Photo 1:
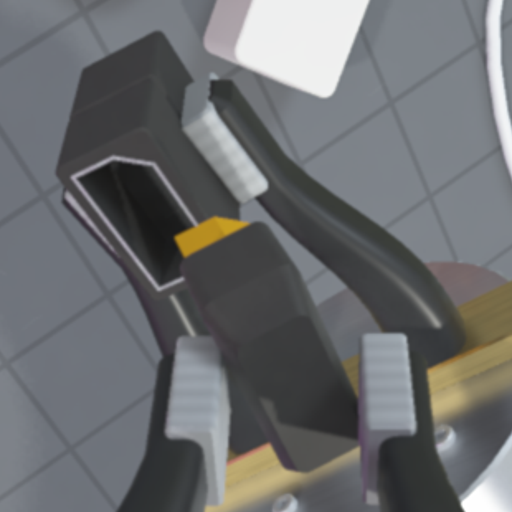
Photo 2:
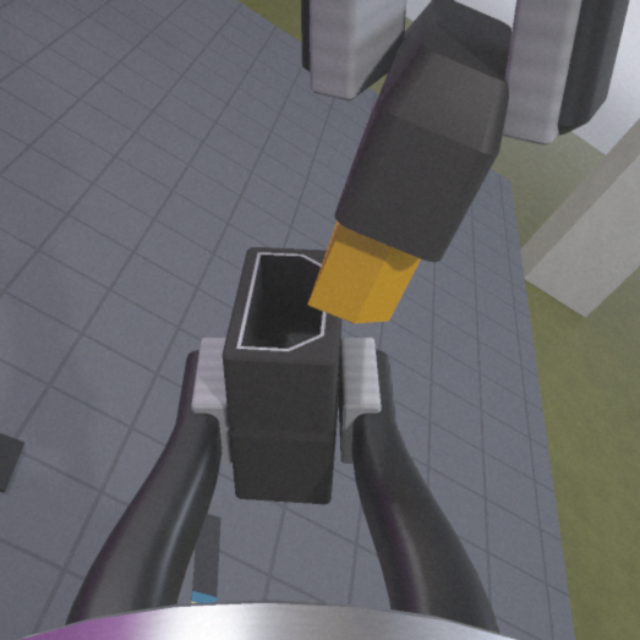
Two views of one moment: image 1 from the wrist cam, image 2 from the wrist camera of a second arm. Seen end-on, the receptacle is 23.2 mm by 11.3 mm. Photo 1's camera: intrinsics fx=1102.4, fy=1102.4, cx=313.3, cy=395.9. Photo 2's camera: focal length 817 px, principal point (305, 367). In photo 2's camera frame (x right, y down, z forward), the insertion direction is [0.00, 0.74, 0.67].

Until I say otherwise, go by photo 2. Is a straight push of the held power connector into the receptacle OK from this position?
Not yet. Tilt the held power connector's back end 19° to the left, pivoting on its leading end. Turn it 7° anticlockwise, as seen from its back end. Shift the held power connector 10.2 mm to the left and 9.7 mm away from the viewer. Then push it straight in.
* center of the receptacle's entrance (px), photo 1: (149, 220)
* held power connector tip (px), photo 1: (238, 281)
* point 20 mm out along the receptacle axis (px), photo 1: (138, 301)
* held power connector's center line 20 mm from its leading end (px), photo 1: (274, 345)
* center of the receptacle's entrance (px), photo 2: (287, 299)
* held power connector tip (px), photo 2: (358, 275)
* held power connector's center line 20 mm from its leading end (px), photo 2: (419, 145)
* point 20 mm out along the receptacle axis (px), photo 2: (285, 183)
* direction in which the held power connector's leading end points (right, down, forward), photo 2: [-0.32, 0.71, 0.63]
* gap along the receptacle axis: 11.6 mm
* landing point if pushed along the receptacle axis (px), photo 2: (355, 341)
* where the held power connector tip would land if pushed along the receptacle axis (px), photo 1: (240, 236)
